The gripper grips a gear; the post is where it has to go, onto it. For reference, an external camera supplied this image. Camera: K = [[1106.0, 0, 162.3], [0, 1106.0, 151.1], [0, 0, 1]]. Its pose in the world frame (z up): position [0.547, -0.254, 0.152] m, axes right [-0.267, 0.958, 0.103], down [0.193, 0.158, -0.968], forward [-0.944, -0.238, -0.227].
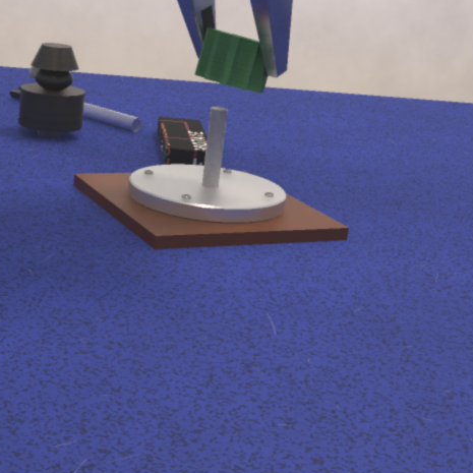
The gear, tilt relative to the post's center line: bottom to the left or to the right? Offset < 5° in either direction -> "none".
left

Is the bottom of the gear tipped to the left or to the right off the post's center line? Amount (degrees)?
left, 9°

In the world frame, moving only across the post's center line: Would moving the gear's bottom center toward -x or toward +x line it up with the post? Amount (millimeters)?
+x, 4.2 mm

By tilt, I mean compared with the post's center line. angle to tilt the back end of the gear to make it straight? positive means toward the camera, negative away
+5°

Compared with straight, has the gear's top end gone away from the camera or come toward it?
Away

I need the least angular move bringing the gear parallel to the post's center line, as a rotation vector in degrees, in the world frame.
[8, 7, 0]

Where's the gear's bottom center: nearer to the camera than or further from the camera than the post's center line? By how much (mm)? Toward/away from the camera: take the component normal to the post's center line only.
Unclear from this view: somewhere between 6.0 mm nearer and 6.0 mm further. I'd look again from closer, or from another side.

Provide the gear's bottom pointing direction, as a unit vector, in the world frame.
[0.12, -0.13, -0.98]
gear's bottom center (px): (228, 83)
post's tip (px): (219, 108)
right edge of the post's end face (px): (227, 109)
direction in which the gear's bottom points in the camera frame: [-0.26, 0.96, 0.14]
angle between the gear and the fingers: 31°
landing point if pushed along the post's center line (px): (225, 107)
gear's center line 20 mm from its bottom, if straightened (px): (233, 42)
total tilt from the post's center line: 10°
